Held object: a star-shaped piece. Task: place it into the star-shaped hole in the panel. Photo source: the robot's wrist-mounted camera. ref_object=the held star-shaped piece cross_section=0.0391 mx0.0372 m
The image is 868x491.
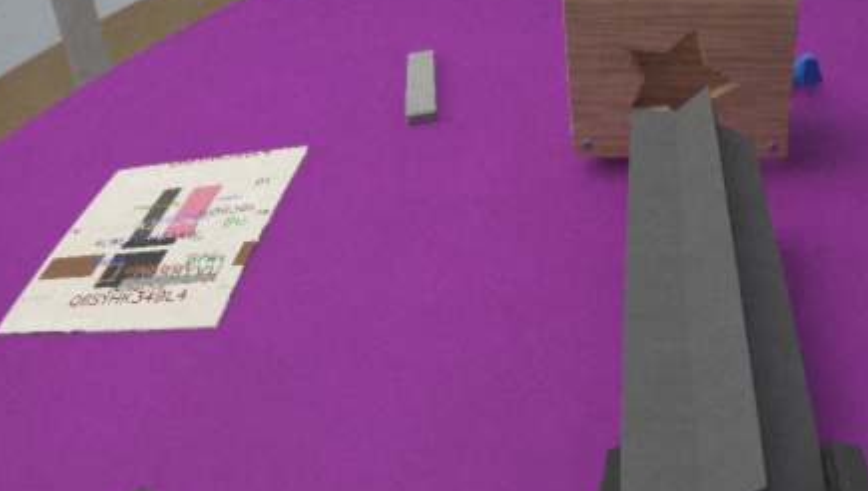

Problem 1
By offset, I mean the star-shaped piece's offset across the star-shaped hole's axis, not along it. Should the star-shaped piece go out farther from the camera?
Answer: No
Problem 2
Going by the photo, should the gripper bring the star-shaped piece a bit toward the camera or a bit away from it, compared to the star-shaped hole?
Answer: A bit toward the camera, 1.4 mm.
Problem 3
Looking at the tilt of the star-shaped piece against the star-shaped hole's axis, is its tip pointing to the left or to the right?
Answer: Left
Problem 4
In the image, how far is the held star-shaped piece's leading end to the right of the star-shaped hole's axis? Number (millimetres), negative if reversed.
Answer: 3.7
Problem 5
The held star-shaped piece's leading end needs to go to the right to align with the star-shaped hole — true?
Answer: No
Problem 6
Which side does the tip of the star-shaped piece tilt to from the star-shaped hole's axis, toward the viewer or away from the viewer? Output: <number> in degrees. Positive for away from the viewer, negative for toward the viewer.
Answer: -3
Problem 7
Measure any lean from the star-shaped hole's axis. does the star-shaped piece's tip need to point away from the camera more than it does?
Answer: yes
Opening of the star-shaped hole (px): [676, 83]
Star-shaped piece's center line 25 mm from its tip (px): [691, 188]
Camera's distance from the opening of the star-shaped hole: 25.7 cm
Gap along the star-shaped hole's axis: 41.6 mm
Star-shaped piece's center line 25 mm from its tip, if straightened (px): [687, 184]
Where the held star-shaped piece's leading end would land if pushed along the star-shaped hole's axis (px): [687, 86]
